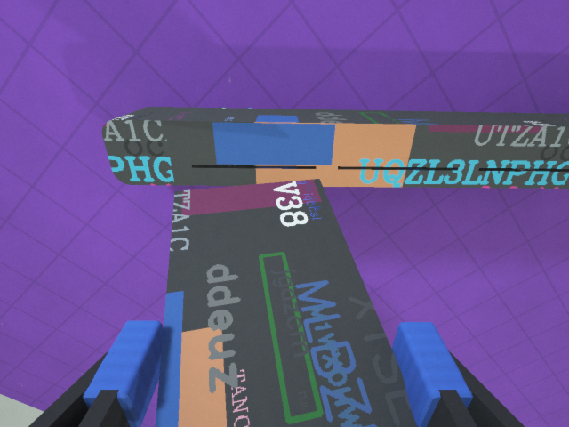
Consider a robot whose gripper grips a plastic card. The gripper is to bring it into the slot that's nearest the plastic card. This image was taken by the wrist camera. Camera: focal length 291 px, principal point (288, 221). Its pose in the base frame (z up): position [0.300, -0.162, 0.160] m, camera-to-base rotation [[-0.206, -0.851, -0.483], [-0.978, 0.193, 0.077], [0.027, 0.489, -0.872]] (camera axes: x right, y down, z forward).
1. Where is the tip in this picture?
(250, 185)
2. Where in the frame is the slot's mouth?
(254, 167)
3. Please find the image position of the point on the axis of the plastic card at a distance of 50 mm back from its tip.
(271, 308)
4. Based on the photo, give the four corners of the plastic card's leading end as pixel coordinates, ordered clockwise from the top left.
(178, 190), (315, 178), (315, 180), (179, 192)
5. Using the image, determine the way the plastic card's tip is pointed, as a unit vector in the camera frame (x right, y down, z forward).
[-0.20, -0.73, 0.65]
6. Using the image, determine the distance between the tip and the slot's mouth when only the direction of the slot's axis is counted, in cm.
2.11 cm
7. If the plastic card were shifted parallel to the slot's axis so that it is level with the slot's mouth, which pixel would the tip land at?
(254, 166)
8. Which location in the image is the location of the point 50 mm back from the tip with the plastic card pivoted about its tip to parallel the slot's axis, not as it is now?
(231, 269)
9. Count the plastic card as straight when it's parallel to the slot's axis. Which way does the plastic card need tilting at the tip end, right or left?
Right
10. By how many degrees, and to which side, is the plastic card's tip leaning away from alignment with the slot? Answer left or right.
14.6 degrees, left
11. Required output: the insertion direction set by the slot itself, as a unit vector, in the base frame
[0.00, 0.00, -1.00]
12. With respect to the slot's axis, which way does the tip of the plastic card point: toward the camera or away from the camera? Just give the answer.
Toward
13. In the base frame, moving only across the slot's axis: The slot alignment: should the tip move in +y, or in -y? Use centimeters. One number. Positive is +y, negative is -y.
0.00
